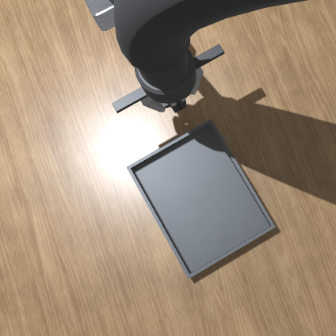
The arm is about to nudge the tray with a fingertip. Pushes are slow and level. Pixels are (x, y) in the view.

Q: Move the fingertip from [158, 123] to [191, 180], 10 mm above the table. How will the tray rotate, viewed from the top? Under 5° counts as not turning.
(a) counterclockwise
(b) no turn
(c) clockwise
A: b
